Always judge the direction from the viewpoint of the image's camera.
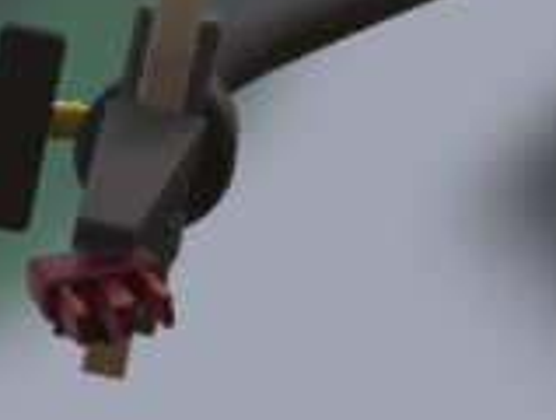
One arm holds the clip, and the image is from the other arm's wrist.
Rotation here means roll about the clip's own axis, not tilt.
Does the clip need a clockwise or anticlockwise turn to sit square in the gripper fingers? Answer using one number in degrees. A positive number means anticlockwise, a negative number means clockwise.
-16
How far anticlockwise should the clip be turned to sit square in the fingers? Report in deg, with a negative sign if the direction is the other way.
-16
